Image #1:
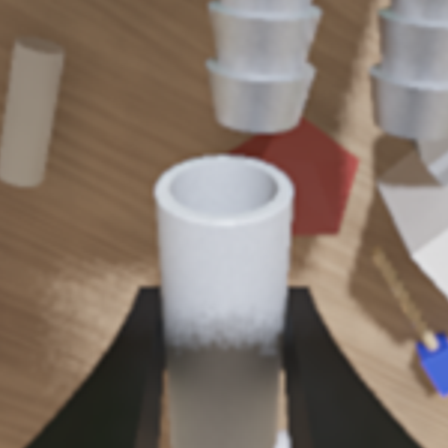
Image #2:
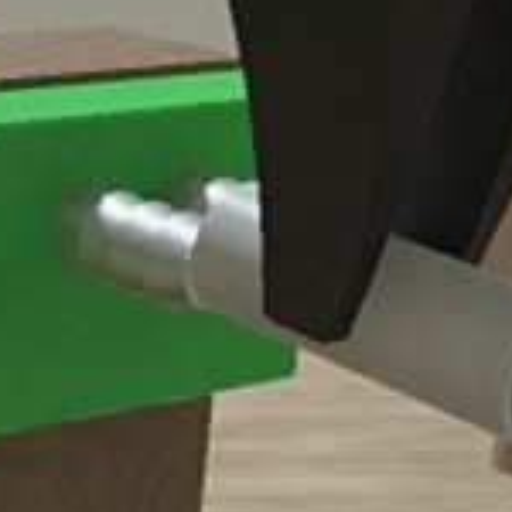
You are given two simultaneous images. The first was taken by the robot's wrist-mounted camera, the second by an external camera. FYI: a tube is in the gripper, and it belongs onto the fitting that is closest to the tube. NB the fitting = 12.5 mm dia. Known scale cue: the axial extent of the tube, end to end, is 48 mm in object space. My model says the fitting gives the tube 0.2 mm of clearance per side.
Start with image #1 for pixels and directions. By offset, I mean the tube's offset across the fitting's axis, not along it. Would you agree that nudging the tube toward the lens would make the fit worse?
Yes

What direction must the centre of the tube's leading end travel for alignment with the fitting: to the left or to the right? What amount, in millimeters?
3 mm right

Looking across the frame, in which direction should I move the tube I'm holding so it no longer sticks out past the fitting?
To the right.

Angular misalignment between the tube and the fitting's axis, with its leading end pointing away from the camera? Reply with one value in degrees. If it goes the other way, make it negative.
-5

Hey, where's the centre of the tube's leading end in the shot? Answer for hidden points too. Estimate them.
(224, 186)

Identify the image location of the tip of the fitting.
(256, 118)

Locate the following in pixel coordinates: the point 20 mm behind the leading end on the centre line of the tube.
(224, 320)

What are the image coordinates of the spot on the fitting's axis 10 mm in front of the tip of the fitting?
(251, 195)

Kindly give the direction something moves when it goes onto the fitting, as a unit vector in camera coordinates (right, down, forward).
[0.05, -0.88, -0.48]

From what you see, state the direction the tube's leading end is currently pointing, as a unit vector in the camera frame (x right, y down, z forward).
[0.00, -0.83, -0.55]

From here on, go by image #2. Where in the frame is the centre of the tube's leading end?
(234, 246)

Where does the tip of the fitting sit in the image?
(213, 271)

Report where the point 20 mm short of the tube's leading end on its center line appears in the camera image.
(357, 297)

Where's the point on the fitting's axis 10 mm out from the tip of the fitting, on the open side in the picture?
(269, 289)

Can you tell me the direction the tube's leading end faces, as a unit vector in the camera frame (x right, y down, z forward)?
[-0.63, -0.44, 0.64]

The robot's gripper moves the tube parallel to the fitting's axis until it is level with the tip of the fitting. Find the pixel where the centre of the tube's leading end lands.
(196, 234)

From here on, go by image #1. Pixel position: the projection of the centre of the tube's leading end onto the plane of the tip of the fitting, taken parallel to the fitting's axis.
(226, 131)

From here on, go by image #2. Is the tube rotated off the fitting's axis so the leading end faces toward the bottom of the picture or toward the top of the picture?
Up

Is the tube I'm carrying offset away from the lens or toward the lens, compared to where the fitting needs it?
It's offset toward the lens.

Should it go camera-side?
No.
